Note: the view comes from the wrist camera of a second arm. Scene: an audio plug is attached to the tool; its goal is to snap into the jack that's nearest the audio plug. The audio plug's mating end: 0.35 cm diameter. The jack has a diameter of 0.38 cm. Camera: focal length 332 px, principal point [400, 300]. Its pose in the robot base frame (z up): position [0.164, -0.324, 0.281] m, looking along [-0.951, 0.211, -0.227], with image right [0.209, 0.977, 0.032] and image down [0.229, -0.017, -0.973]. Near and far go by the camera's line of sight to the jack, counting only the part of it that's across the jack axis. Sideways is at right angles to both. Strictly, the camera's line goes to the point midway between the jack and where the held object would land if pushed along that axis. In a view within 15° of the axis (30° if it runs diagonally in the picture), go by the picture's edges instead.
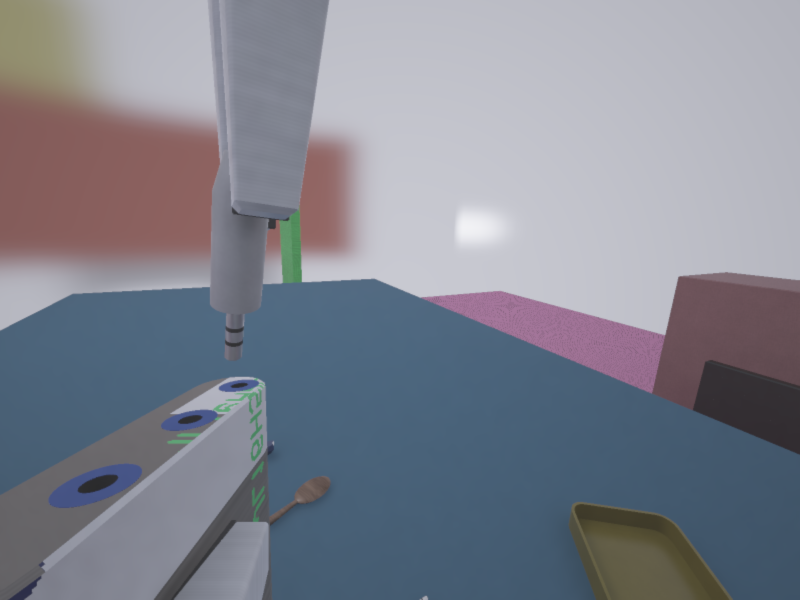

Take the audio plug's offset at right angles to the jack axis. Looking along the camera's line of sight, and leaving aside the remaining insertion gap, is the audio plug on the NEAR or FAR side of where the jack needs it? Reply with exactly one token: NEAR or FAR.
NEAR

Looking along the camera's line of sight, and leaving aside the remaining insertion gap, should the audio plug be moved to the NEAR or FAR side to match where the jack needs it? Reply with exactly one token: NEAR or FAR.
FAR

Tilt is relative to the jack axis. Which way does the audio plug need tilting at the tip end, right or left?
Right

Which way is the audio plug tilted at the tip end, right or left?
Left

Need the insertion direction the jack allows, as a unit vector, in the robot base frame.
[0.15, 0.00, -0.99]

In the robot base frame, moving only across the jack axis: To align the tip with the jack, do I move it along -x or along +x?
-x

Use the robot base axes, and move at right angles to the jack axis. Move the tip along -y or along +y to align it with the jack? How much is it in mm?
1 mm +y

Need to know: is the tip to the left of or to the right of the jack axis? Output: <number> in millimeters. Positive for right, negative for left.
-1

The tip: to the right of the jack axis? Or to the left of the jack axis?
Left

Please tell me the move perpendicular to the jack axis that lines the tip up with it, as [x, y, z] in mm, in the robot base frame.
[-1.9, 0.6, -0.3]

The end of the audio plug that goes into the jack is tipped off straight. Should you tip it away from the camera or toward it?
toward
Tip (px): [233, 357]
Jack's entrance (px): [239, 385]
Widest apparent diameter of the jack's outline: 18 px
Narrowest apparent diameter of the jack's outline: 5 px
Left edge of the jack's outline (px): [230, 386]
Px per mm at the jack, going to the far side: 1.3
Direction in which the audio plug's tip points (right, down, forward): [-0.24, 0.89, 0.39]
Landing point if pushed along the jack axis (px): [234, 388]
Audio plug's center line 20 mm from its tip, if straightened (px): [229, 268]
